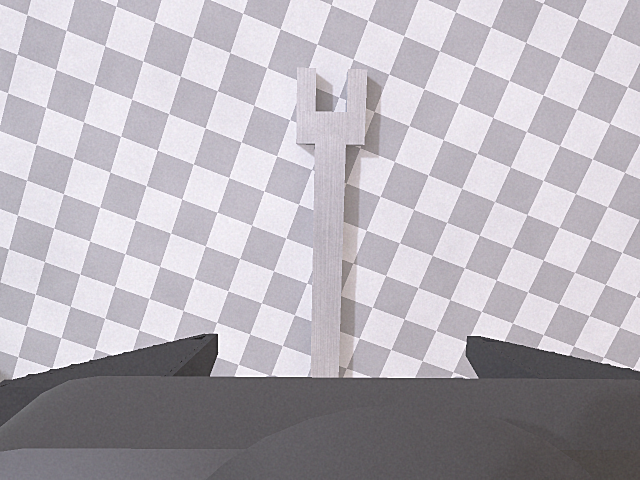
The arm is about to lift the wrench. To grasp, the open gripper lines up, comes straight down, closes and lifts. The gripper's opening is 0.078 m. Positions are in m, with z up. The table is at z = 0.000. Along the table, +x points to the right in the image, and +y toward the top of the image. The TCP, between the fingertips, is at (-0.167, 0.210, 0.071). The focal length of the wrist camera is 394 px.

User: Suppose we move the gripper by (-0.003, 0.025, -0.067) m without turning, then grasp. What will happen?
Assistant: It's held firmly, and lifts cleanly.

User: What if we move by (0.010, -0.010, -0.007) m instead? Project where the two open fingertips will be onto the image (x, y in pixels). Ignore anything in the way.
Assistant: (254, 363) and (485, 365)

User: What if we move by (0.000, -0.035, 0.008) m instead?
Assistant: (216, 461) and (469, 461)

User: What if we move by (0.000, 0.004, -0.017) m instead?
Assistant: (228, 314) and (448, 316)

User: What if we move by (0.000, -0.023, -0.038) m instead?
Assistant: (241, 356) and (428, 357)
